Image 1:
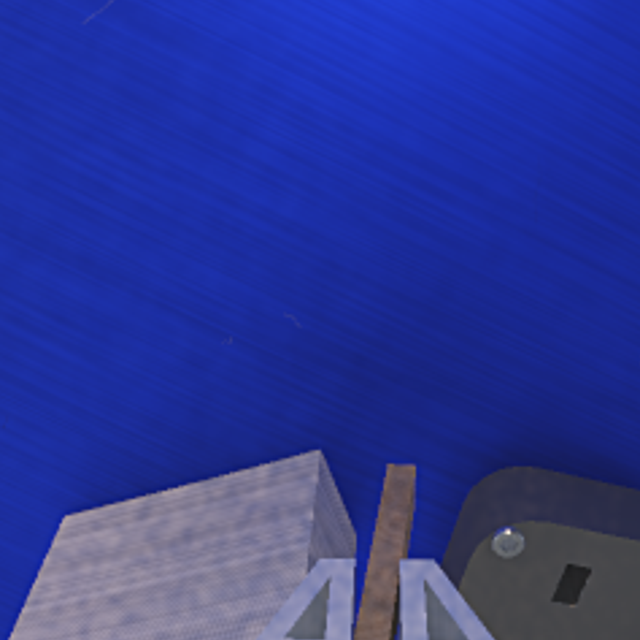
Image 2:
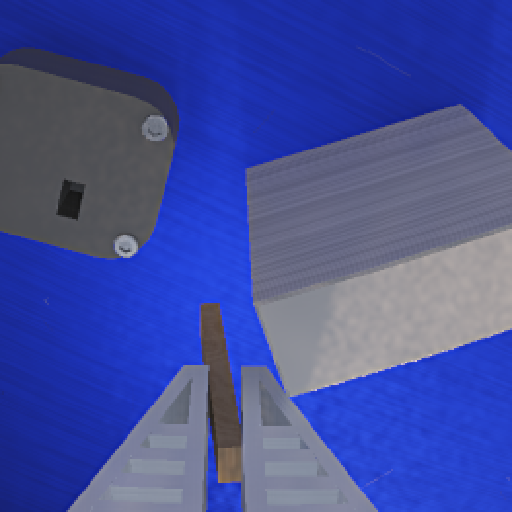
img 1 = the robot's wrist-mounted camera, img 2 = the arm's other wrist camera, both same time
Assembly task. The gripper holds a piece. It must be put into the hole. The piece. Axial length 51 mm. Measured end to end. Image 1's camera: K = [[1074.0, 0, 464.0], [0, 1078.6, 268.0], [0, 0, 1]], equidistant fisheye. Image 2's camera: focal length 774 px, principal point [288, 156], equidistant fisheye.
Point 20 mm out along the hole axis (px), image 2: [52, 235]
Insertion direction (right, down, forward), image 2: [-0.07, -0.32, 0.94]
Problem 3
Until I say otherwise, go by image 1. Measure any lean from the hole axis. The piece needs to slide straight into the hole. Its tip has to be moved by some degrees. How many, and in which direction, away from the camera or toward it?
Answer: 2 degrees, toward the camera.
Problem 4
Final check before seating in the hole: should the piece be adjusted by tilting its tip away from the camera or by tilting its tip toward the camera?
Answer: It should be adjusted by tilting its tip 2° toward the camera.
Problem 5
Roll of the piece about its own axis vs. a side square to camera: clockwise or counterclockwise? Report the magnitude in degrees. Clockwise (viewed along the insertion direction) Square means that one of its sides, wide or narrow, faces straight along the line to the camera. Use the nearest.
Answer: Counterclockwise, 7°
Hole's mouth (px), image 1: [571, 585]
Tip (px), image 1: [401, 487]
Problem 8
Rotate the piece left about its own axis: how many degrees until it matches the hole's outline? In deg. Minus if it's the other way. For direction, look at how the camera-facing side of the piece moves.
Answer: -14
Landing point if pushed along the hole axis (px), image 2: [210, 304]
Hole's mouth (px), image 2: [70, 199]
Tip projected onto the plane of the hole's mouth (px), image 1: [400, 465]
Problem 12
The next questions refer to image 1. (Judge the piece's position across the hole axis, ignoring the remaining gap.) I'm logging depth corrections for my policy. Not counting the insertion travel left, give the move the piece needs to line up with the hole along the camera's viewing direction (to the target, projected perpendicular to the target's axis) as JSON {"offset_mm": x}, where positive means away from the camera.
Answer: {"offset_mm": 32}
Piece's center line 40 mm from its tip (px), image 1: [376, 635]
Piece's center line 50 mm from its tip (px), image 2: [230, 461]
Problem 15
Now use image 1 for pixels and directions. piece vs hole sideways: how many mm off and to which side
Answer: 28 mm, left
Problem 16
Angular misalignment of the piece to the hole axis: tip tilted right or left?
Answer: Right
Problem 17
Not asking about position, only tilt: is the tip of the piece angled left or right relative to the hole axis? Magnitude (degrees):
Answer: Right, 5°
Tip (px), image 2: [209, 319]
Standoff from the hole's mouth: 7 mm
